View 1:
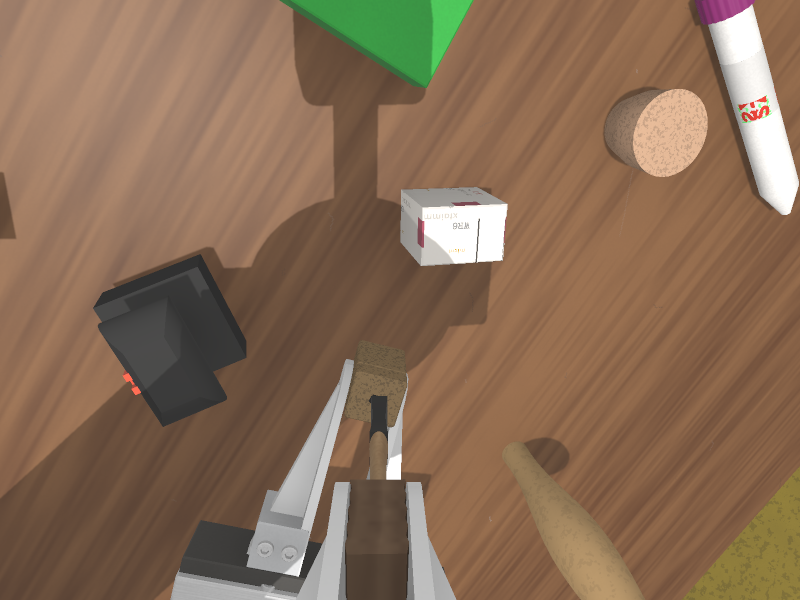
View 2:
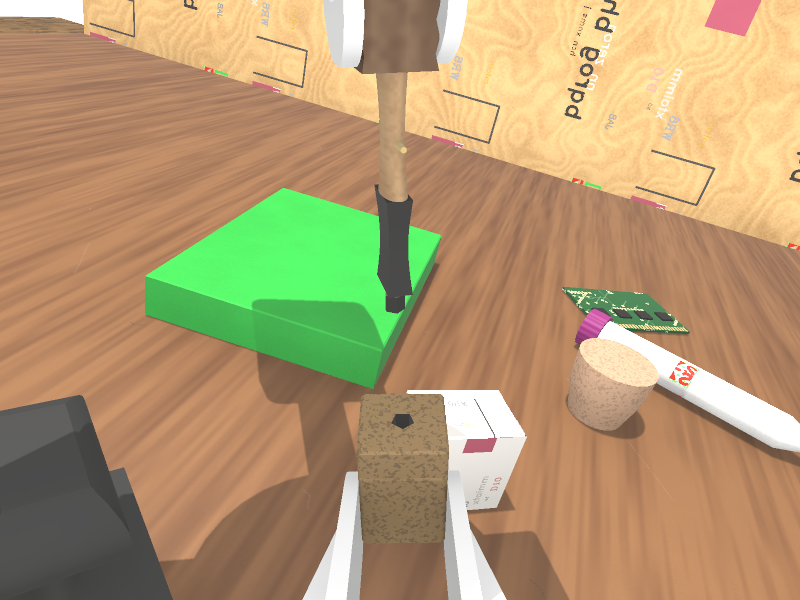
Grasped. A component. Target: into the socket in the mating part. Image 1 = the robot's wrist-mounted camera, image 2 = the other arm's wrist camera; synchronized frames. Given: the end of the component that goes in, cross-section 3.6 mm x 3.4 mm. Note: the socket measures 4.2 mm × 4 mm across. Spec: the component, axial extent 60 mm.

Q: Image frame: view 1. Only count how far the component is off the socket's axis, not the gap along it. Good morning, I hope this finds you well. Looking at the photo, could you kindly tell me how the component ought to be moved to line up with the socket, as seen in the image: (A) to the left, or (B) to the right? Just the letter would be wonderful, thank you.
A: A

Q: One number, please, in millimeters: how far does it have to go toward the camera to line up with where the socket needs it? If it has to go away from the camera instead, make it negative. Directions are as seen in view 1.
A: -9.8 mm

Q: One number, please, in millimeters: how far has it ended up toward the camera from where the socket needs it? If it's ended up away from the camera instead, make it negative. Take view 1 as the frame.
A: +9.8 mm

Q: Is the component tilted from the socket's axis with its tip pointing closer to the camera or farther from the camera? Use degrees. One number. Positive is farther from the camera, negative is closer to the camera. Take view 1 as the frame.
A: 0

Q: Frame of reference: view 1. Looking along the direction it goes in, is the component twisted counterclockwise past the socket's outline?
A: Yes.

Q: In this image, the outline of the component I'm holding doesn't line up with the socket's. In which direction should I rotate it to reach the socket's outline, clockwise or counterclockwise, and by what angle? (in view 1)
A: Clockwise, 15°.
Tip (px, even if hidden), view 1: (379, 401)
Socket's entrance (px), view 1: (375, 400)
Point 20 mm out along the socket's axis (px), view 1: (374, 437)
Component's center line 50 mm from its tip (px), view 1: (377, 536)
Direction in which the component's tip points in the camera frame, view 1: [-0.04, -0.34, 0.94]
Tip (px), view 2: (394, 308)
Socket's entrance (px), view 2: (402, 420)
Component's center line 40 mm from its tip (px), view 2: (391, 72)
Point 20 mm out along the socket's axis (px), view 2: (402, 327)
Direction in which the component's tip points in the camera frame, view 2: [0.00, 0.86, 0.51]
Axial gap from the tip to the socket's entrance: 17.8 mm
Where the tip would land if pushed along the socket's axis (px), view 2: (395, 386)
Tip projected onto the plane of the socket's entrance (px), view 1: (379, 371)
